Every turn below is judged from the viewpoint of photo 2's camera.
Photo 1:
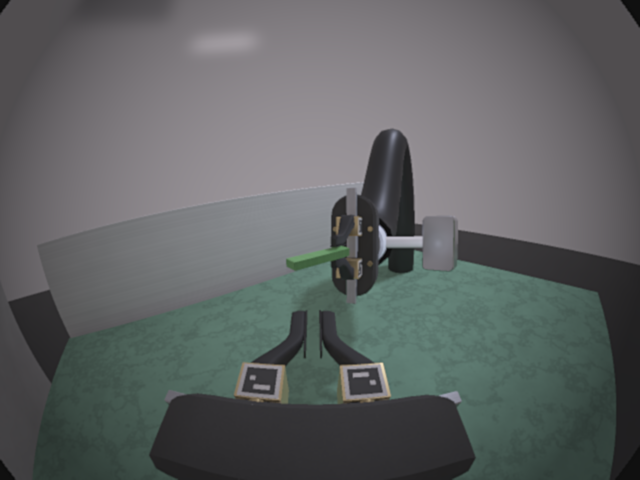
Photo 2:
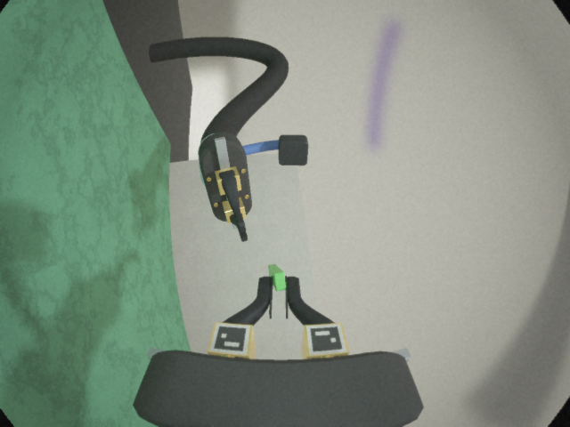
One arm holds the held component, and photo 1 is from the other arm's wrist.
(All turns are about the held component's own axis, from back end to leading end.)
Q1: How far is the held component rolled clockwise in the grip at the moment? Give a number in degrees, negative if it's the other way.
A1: -8
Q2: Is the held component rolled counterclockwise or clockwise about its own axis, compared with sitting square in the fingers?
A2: Counterclockwise
